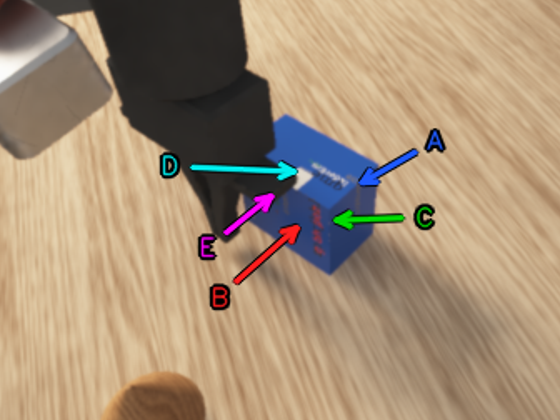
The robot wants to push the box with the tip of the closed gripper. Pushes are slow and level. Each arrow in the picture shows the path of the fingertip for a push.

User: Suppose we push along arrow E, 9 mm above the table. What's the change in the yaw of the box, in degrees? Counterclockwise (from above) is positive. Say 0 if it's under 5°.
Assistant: -29
